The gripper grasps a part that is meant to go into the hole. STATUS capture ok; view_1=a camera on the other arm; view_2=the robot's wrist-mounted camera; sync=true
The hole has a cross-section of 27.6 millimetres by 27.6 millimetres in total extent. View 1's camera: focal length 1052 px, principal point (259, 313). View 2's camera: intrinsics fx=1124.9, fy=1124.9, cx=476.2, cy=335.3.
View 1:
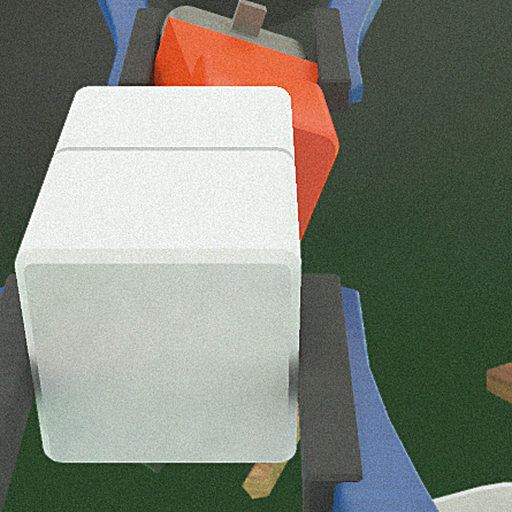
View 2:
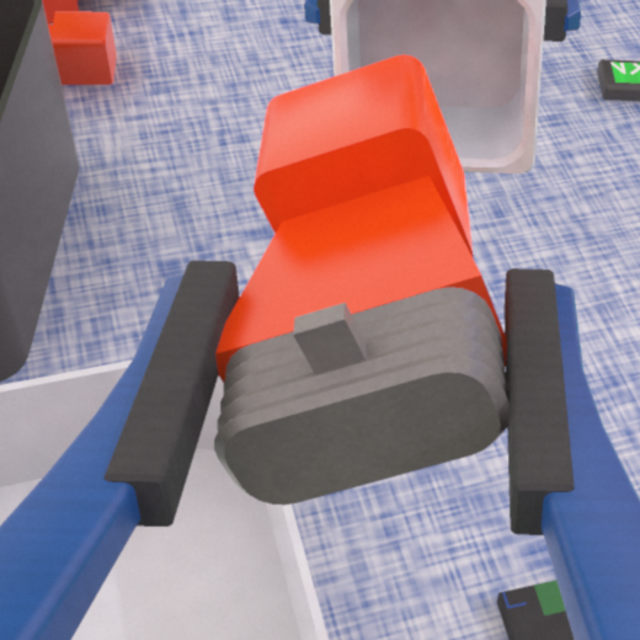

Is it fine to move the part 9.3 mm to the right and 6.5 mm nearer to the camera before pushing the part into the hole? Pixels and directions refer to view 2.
No. Swing the part's tail end 4° to the left, pivoting on its tip. Twist it 19° clockwise, as seen from its tail end. Then make that move, and guide it straight in.

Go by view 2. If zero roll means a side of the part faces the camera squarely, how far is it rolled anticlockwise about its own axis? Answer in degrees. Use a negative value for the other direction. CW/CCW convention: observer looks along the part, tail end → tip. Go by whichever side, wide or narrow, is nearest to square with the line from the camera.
22

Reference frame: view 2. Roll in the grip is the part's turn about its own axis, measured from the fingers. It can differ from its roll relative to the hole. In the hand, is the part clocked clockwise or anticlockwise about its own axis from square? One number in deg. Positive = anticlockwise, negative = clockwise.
19
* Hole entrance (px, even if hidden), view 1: (186, 182)
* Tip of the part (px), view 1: (251, 182)
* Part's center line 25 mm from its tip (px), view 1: (242, 122)
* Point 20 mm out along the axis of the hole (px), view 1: (193, 128)
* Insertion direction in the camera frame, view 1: [0.00, 0.57, -0.82]
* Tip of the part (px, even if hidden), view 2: (368, 141)
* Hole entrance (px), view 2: (437, 81)
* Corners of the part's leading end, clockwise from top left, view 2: (265, 99), (414, 50), (464, 181), (326, 224)
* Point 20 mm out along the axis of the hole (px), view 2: (432, 143)
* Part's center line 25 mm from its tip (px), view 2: (366, 234)
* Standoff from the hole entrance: 10.1 mm
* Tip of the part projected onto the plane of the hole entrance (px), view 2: (373, 111)
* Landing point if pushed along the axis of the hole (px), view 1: (251, 212)

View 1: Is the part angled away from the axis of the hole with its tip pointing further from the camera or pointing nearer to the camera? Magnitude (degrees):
1° nearer
